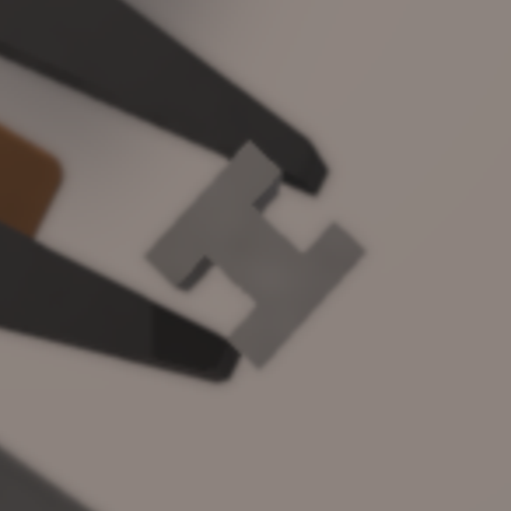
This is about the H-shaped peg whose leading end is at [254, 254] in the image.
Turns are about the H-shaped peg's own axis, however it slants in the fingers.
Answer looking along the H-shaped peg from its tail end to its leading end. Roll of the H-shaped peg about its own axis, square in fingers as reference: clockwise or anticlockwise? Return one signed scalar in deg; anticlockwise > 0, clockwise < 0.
16
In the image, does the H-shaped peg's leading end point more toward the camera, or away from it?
toward
